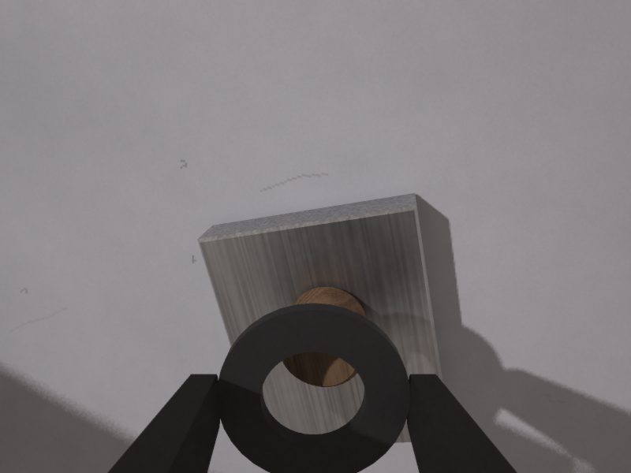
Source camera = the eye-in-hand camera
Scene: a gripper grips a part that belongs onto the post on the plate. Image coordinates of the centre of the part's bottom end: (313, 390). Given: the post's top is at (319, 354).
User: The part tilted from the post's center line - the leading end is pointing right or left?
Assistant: Left
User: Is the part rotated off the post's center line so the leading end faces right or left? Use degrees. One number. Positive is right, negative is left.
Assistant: -7
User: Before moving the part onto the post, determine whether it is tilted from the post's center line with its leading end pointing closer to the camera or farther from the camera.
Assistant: Farther
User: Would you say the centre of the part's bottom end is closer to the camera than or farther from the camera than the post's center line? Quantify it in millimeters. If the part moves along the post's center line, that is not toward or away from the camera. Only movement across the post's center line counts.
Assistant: Farther, 3 mm
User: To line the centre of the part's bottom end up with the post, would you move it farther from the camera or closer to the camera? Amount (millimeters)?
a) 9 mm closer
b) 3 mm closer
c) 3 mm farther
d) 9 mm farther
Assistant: b
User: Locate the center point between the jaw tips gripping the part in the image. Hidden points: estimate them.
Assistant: (313, 398)
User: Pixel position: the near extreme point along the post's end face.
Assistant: (327, 323)
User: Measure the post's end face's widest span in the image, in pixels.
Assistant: 76 px
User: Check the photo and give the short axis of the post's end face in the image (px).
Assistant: 63 px
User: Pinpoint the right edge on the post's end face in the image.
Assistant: (356, 364)
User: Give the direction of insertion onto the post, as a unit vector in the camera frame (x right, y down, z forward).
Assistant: [0.16, -0.34, 0.93]
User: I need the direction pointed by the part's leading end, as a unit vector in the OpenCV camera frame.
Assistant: [0.00, -0.23, 0.97]
